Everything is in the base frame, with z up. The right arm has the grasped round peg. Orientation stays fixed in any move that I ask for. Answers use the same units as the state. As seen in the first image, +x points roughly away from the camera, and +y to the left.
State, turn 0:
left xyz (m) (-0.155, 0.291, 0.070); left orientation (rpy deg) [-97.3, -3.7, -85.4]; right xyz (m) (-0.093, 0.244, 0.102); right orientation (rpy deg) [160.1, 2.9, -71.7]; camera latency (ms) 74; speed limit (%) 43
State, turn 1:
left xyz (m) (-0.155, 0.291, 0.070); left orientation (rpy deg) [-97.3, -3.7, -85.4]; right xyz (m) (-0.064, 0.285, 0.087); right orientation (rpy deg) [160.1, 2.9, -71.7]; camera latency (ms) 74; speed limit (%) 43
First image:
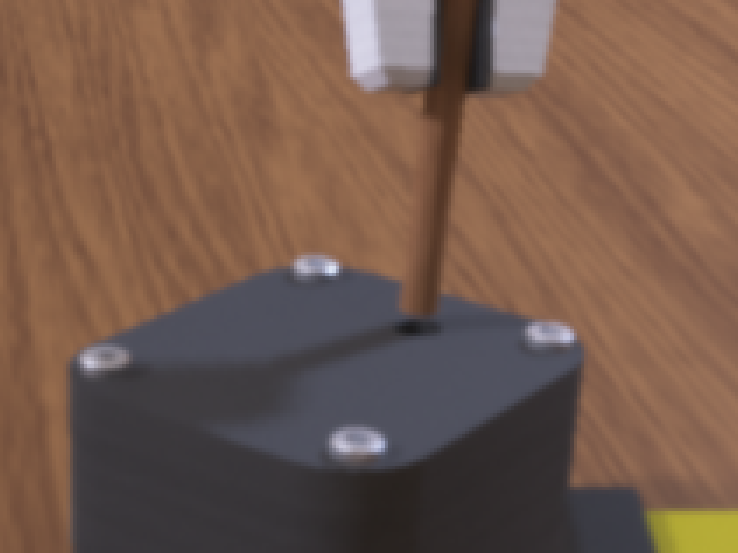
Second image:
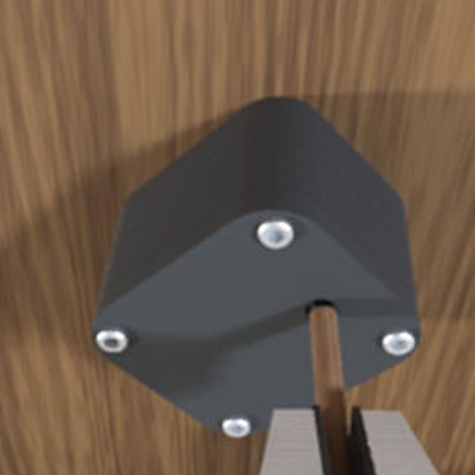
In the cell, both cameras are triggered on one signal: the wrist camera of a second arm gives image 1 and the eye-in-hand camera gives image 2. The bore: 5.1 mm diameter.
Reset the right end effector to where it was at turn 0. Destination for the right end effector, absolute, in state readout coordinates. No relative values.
(-0.093, 0.244, 0.102)

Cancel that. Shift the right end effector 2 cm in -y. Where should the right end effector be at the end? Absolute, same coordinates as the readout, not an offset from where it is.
(-0.064, 0.265, 0.087)

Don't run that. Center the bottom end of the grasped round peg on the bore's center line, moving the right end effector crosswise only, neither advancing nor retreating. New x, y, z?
(-0.065, 0.285, 0.087)
